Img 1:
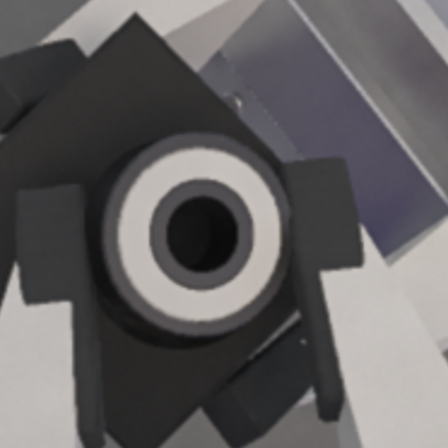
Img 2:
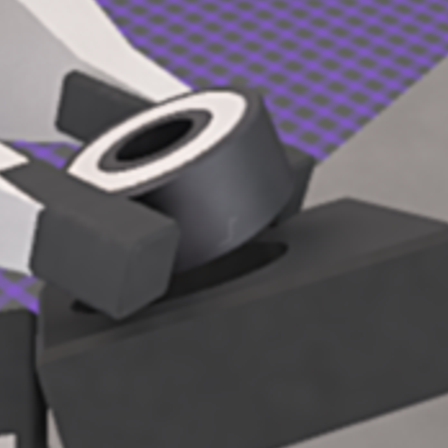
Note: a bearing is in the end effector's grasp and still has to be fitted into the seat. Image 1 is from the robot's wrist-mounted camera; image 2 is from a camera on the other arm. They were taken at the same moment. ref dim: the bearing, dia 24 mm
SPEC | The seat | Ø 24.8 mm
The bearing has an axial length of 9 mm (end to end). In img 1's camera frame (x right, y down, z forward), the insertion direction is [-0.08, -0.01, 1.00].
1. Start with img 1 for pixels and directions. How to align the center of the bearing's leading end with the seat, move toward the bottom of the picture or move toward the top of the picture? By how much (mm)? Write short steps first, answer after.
Leading end at (175, 233), seat at (180, 256)
Gap along the axis ≈ 6.1 mm
Pushed straight in, it lands at (175, 231)
Its miss has a component of 24.8 px toward the top of the picture
Scale that way ≈ 7.57 px/mm
Offset = 24.8 / 7.57 = 3.3 mm
Answer: 3.3 mm down
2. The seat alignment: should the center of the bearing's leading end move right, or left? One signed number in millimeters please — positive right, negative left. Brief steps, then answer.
Leading end at (175, 233), seat at (180, 256)
Gap along the axis ≈ 6.1 mm
Pushed straight in, it lands at (175, 231)
Its miss has a component of 5.3 px left
Scale that way ≈ 7.64 px/mm
Offset = 5.3 / 7.64 = 0.7 mm
Answer: 0.7
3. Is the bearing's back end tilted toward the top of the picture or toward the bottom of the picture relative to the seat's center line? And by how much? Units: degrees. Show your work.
Leading end at (175, 233)
10 mm back along its center line: (204, 234)
If it were straight, that would be at (177, 237)
The difference has a component of 3.1 px toward the top of the picture
At about 8.63 px/mm, that's 3.1 / 8.63 = 0.4 mm
Its back end leans asin(0.4 / 10) = 2° that way, so its leading end points toward the bottom of the picture
Answer: 2 deg up
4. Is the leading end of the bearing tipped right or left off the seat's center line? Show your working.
Leading end at (175, 233)
10 mm back along its center line: (204, 234)
If it were straight, that would be at (177, 237)
The difference has a component of 27.6 px right
At about 8.69 px/mm, that's 27.6 / 8.69 = 3.2 mm
Its back end leans asin(3.2 / 10) = 19° that way, so its leading end points left
Answer: Left
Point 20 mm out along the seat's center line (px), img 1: (184, 269)
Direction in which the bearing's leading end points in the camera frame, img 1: [-0.39, 0.03, 0.92]
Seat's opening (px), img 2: (180, 275)
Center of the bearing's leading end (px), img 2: (191, 216)
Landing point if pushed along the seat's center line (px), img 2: (207, 270)
